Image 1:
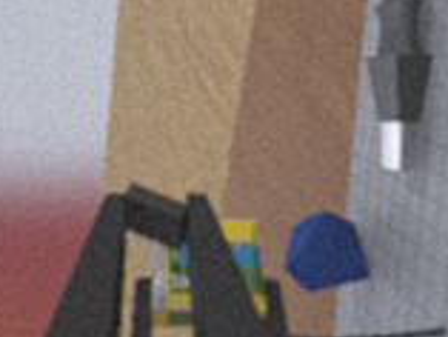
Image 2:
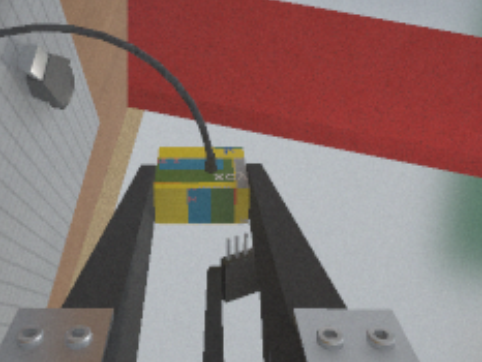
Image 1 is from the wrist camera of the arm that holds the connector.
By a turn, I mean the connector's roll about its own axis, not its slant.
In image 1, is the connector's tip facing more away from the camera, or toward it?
Away
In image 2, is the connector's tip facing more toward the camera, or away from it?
Toward
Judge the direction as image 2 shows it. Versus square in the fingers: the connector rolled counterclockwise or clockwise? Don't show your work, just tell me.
Counterclockwise
